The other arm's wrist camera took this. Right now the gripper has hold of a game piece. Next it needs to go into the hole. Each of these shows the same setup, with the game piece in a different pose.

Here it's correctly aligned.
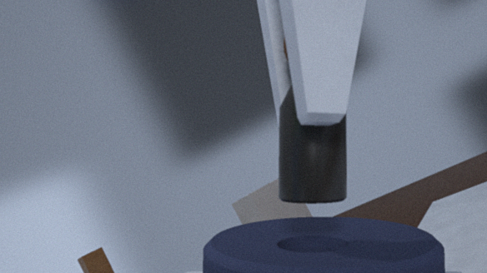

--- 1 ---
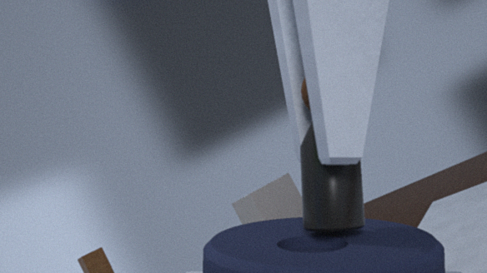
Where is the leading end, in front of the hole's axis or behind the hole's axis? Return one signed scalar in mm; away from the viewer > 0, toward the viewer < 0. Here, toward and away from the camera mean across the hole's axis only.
+6.8
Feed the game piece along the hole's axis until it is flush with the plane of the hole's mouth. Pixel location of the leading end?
[334, 235]
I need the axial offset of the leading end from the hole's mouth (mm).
1.3

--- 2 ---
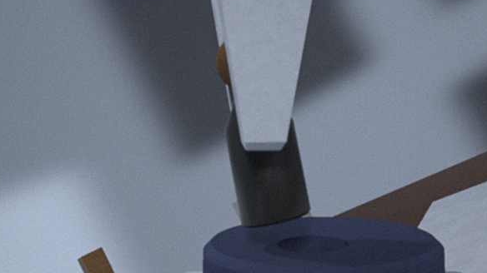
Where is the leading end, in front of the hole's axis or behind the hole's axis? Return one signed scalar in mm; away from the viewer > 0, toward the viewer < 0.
-0.9
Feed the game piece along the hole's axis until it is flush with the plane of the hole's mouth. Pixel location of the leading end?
[276, 245]
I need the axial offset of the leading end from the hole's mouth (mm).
4.5

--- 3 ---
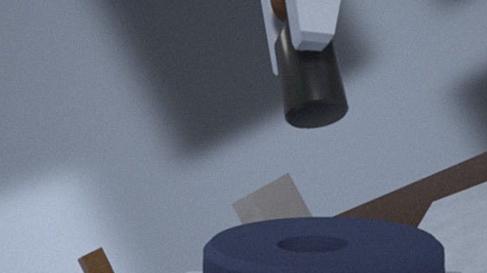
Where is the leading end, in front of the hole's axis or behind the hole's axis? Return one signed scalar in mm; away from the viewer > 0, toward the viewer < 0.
+2.1
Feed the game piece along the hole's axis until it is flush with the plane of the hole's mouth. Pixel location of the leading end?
[317, 240]
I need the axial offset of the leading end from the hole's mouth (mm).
22.9

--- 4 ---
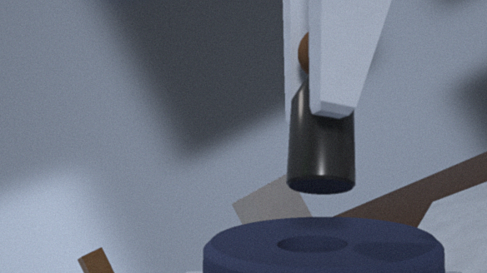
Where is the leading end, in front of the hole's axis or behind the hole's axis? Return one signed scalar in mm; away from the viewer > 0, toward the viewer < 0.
-1.5
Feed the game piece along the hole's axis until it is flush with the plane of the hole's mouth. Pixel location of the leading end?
[320, 245]
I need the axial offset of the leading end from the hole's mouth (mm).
10.0
